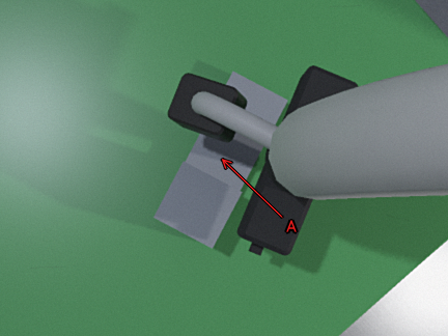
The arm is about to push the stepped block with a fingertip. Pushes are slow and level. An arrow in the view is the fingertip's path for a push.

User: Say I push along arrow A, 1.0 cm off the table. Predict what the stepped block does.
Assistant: It slides, and turns counterclockwise by about 20° (seen from above).
